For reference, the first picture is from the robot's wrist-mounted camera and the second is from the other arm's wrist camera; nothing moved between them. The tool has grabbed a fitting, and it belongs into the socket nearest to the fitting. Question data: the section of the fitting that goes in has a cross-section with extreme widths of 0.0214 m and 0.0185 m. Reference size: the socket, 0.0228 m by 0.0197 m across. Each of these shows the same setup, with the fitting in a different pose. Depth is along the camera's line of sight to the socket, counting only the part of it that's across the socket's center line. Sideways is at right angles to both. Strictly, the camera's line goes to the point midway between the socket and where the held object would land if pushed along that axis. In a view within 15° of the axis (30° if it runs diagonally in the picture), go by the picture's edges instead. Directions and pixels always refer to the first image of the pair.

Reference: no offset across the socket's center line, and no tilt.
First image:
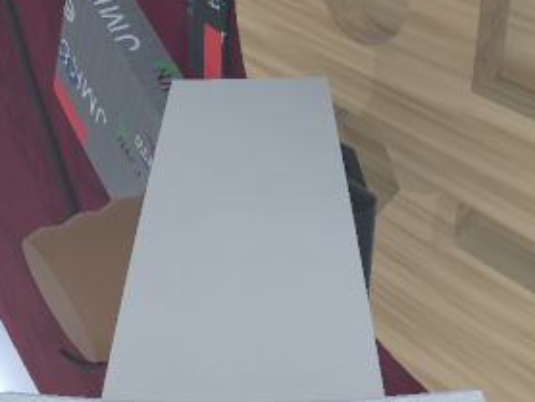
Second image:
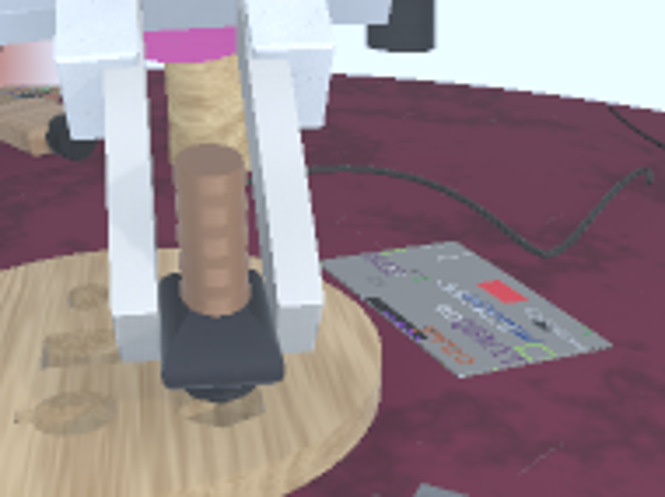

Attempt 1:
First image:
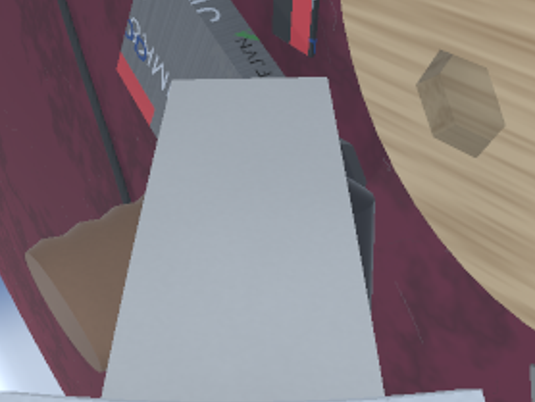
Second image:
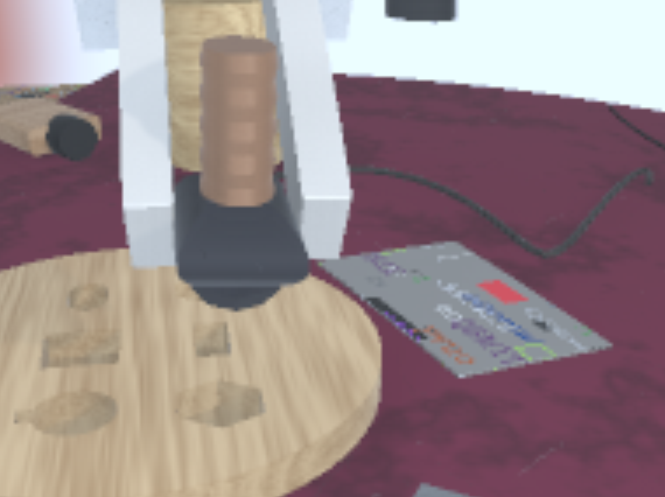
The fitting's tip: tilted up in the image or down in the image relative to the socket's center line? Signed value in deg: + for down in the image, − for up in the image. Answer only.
-3

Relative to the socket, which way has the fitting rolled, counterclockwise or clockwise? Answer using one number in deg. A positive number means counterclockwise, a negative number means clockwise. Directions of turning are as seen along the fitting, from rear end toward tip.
-1

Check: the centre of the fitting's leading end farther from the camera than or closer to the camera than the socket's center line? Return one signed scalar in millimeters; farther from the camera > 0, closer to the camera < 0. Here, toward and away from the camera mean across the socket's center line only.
6

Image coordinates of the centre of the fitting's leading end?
(339, 164)

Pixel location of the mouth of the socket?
(458, 104)

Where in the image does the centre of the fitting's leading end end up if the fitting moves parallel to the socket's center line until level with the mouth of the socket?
(441, 113)

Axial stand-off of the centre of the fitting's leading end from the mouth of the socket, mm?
28 mm

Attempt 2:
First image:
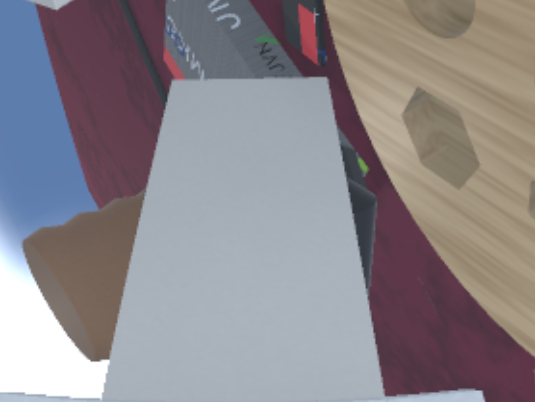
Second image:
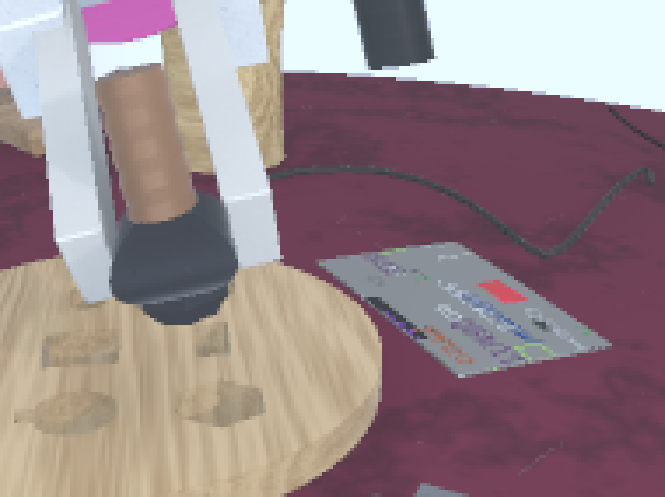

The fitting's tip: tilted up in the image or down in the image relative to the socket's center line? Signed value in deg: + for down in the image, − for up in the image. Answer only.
2

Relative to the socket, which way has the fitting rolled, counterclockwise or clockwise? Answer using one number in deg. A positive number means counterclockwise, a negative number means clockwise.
0

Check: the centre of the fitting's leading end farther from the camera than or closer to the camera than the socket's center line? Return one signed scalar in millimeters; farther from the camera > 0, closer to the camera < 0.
-4

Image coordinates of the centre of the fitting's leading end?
(340, 169)

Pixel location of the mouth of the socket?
(439, 139)

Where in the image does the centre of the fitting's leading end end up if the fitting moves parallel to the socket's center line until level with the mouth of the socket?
(435, 114)

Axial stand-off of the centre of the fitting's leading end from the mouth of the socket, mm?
23 mm

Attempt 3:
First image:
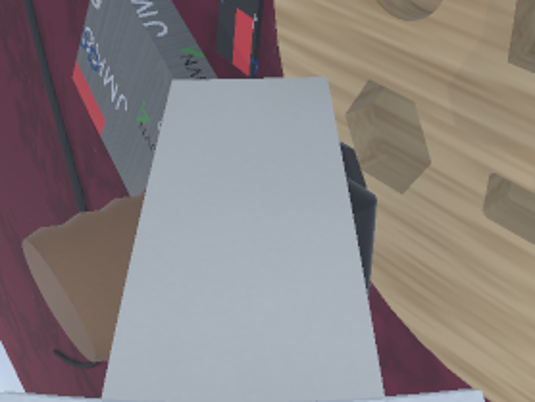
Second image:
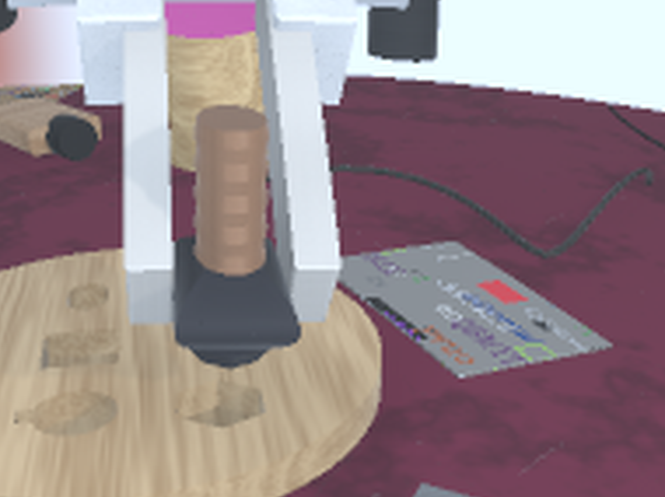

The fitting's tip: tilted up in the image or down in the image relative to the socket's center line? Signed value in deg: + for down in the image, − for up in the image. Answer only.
-3

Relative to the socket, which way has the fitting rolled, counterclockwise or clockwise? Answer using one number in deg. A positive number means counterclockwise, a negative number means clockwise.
0

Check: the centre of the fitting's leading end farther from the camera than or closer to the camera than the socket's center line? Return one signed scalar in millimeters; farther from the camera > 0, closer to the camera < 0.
1

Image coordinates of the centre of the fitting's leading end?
(340, 169)

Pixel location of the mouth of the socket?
(386, 137)

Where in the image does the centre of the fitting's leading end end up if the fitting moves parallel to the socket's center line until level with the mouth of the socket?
(386, 149)

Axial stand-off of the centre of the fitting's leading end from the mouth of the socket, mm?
12 mm

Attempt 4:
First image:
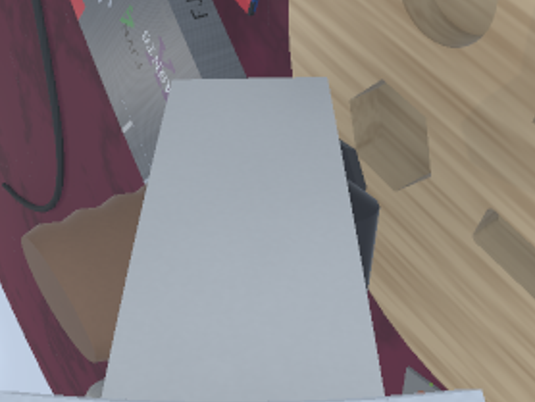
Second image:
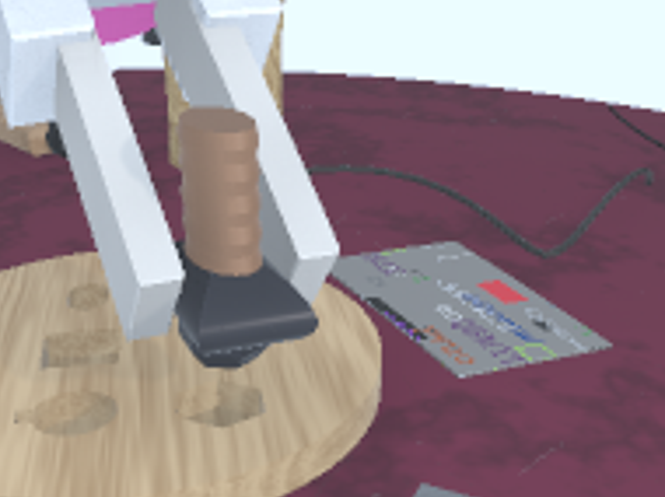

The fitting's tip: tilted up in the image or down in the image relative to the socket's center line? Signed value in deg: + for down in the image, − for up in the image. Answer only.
0

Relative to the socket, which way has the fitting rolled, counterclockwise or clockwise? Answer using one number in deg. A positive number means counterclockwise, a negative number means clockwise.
14

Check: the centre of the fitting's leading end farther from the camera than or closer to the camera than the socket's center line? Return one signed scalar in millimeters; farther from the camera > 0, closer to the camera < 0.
2

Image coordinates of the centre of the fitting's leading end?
(340, 167)

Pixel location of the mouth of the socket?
(388, 137)

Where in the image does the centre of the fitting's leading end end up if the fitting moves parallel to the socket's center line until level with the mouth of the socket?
(386, 144)

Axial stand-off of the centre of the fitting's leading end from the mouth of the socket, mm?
12 mm

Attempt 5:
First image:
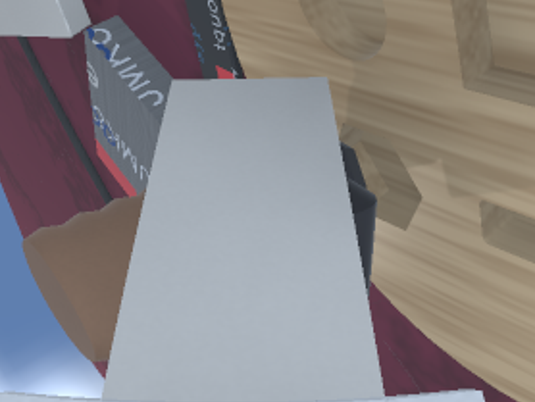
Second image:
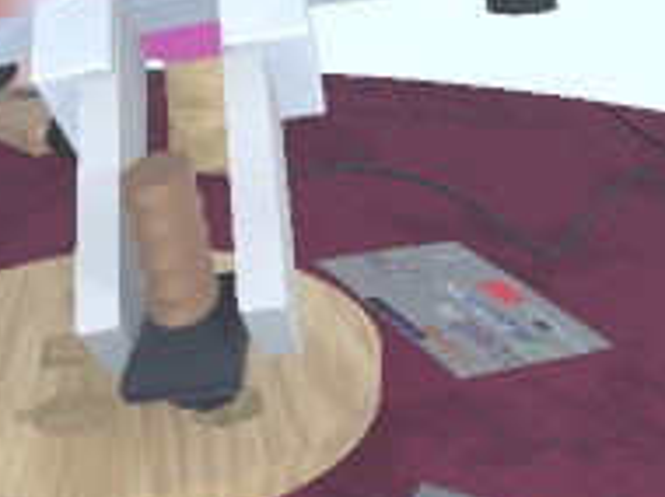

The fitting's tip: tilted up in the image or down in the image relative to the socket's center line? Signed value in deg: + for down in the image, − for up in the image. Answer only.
7

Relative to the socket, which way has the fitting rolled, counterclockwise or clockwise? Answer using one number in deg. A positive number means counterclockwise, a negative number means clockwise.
-9

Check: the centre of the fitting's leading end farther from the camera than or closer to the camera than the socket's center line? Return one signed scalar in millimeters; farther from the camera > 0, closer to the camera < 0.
1

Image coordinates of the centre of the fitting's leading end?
(340, 169)

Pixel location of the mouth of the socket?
(374, 177)

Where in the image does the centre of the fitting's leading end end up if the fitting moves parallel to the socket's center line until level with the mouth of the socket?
(355, 158)

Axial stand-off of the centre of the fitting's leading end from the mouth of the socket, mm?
4 mm
